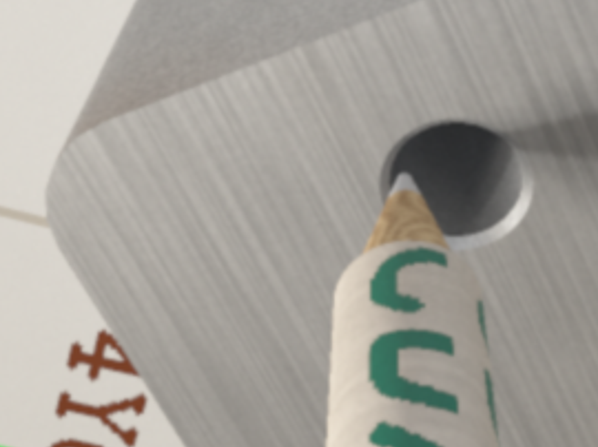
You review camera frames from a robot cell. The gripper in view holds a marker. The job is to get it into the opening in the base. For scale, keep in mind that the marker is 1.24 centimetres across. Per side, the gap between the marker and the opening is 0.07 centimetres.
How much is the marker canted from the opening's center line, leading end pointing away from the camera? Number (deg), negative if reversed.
0
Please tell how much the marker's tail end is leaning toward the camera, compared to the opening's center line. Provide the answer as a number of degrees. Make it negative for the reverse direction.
0
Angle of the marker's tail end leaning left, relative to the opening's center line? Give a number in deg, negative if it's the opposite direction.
-2
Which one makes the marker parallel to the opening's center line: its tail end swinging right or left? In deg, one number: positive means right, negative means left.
-2
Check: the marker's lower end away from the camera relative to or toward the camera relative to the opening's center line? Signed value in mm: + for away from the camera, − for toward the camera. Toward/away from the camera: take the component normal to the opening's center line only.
-5
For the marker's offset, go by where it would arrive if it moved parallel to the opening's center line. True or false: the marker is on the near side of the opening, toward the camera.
True
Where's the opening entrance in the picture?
(456, 185)
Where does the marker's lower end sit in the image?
(404, 178)
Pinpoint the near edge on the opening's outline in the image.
(456, 126)
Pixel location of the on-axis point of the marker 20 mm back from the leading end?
(408, 304)
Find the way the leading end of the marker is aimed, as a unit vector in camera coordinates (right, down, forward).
[-0.04, -0.40, 0.92]
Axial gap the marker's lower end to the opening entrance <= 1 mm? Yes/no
no
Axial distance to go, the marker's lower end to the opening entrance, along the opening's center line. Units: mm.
6 mm
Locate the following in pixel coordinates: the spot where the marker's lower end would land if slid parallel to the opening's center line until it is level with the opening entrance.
(405, 145)
